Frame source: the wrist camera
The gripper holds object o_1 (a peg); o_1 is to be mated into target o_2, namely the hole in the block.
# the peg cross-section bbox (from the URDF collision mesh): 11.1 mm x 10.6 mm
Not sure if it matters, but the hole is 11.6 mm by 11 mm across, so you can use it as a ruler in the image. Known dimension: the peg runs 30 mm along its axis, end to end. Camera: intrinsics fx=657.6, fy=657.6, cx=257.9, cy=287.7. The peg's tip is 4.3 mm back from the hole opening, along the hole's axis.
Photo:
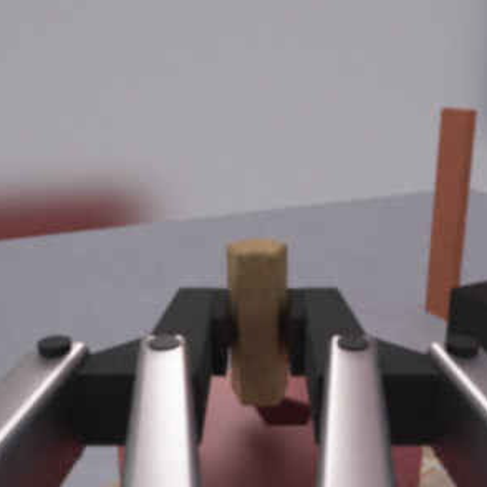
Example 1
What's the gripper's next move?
Shift the peg 5.0 mm right and 1.2 mm farther from the camera. Then guide it straight in.
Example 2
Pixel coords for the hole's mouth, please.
(285, 411)
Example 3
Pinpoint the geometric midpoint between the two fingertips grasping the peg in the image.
(258, 314)
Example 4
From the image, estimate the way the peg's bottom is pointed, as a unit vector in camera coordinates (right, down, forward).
[0.02, 0.94, 0.35]
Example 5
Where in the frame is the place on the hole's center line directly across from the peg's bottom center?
(285, 391)
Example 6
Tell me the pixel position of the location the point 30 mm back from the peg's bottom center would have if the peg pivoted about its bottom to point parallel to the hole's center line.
(259, 244)
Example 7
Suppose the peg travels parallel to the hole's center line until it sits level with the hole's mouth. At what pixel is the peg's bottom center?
(260, 414)
